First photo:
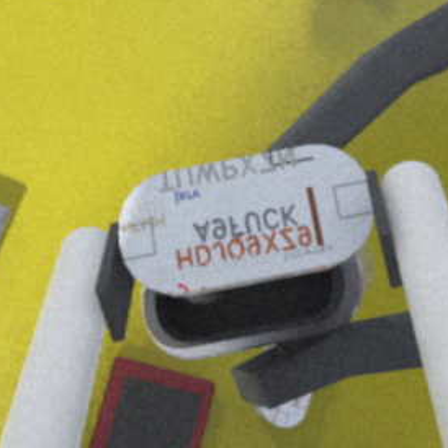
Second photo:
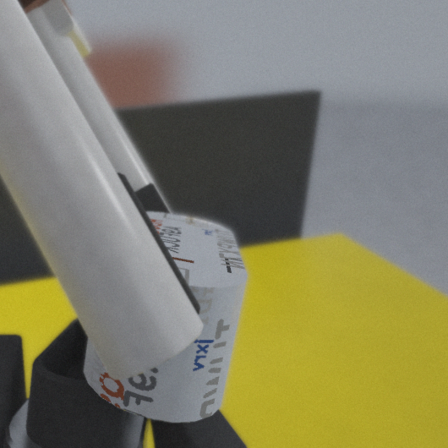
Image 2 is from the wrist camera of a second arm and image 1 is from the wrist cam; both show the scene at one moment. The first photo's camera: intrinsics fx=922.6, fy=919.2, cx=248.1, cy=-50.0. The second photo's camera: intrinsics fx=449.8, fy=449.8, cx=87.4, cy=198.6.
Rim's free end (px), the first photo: (242, 293)
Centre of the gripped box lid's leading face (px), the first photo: (247, 227)
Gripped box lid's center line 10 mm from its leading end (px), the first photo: (247, 221)
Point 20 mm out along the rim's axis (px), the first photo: (224, 301)
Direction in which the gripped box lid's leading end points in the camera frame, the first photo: [0.01, 0.37, 0.93]
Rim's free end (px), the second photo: (96, 343)
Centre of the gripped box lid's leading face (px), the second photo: (158, 340)
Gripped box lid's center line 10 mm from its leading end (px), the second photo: (168, 287)
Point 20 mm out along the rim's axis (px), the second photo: (106, 238)
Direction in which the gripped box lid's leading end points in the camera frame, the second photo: [-0.13, 0.98, 0.18]
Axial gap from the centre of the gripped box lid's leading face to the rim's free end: 3.7 mm
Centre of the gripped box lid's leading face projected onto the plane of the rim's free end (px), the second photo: (156, 361)
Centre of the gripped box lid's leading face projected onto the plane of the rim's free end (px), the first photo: (250, 227)
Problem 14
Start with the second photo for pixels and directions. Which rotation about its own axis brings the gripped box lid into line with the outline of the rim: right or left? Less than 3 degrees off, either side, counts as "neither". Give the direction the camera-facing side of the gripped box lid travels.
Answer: neither
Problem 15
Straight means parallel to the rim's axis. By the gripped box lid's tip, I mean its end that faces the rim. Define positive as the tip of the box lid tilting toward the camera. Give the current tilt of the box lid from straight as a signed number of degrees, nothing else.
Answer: -9
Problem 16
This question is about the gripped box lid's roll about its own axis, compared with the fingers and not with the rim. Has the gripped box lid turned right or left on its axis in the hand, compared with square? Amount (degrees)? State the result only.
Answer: 0 degrees
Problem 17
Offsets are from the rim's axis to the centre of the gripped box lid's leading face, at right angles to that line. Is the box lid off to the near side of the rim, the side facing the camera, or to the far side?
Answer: near
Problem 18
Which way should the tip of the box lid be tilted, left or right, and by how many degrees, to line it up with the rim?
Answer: Right, 3 degrees
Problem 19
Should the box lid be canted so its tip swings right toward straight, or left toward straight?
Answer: Right
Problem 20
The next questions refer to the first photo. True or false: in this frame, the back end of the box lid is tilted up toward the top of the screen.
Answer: True
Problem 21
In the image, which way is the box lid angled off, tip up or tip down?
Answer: Tip down
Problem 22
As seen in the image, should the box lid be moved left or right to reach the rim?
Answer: Left
